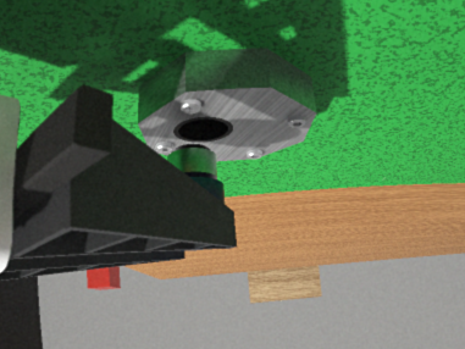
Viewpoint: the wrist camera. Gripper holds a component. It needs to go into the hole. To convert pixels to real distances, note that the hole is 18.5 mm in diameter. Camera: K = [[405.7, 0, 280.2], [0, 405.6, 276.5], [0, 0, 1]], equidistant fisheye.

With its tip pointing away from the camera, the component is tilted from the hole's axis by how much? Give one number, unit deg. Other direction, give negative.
-1
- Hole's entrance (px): [203, 130]
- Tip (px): [191, 150]
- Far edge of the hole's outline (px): [203, 140]
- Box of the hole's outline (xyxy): [178, 119, 228, 140]
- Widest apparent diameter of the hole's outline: 50 px
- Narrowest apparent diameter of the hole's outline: 21 px
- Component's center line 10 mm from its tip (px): [192, 176]
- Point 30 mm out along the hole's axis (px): [207, 208]
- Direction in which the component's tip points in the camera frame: [-0.08, -1.00, 0.06]
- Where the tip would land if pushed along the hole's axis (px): [190, 131]
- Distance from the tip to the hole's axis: 4.7 mm
